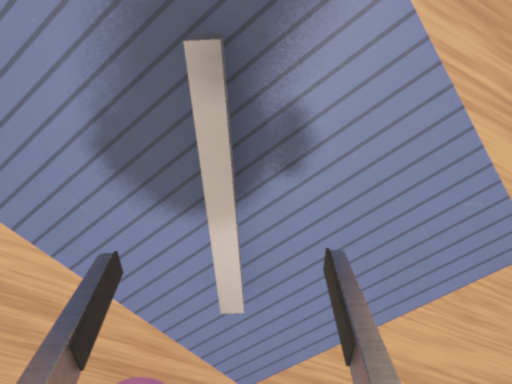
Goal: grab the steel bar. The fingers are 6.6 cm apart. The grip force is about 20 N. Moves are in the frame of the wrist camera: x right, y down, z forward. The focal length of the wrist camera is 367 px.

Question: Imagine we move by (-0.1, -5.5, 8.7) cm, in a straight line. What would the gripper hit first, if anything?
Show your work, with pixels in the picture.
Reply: Path of the gripper's tip: (222, 260) to (234, 133)
Height above the table: 12.0 cm to 1.7 cm
Nothing is in the way.
Answer: Nothing
